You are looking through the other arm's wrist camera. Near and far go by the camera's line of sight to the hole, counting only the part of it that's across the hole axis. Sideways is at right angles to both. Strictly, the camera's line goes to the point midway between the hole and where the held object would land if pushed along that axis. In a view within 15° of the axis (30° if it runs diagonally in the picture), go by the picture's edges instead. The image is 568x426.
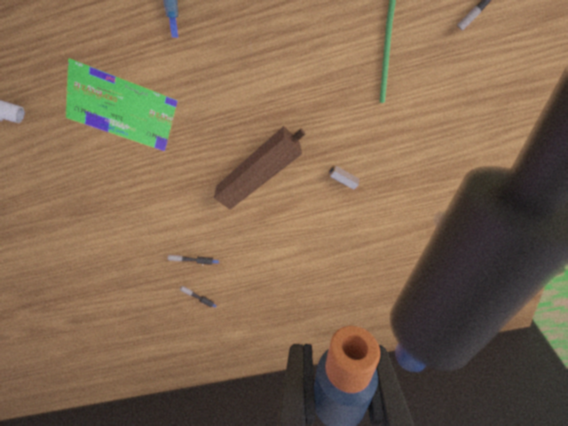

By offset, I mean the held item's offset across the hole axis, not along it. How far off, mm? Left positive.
-7.4 mm
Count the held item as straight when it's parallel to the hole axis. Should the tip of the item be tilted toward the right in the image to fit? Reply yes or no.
yes
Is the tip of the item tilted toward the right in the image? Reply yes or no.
no
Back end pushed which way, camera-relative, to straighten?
Toward the camera.
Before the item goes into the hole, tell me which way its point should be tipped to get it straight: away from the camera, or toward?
Away
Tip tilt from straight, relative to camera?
3° toward the camera.
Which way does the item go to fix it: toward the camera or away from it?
Away from the camera, 3.9 mm.
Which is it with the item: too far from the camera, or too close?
Too close to the camera, 3.9 mm.
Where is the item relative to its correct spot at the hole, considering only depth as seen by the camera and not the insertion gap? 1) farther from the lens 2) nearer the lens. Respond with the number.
2
